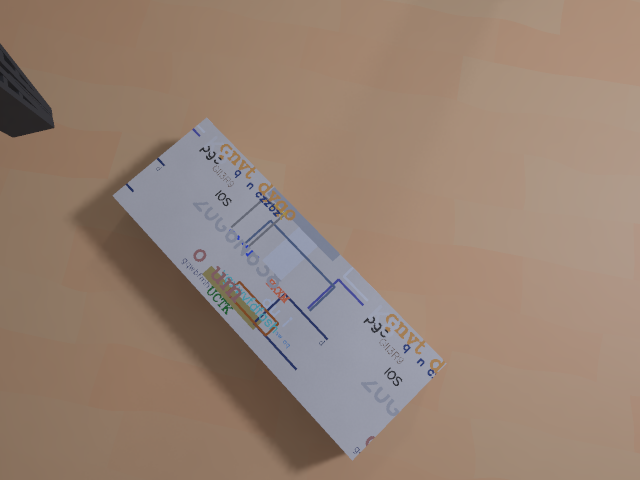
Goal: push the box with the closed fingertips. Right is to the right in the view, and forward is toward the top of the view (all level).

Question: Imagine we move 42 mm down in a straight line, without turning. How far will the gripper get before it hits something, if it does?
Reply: All the way
